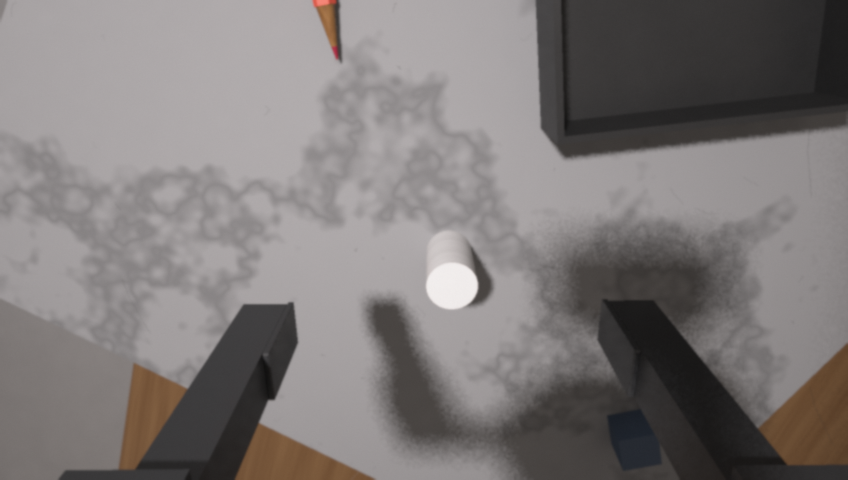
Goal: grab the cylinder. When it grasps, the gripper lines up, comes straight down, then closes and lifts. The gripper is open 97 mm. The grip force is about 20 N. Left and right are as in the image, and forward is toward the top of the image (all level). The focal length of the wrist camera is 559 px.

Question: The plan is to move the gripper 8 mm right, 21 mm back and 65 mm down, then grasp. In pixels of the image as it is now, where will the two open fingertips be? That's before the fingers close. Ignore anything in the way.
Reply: (349, 291) and (568, 289)

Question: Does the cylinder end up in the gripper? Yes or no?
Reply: No

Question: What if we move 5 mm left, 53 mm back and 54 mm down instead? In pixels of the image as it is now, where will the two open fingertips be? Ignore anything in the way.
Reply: (321, 366) and (539, 364)

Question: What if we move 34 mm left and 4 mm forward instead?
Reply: (189, 311) and (493, 308)
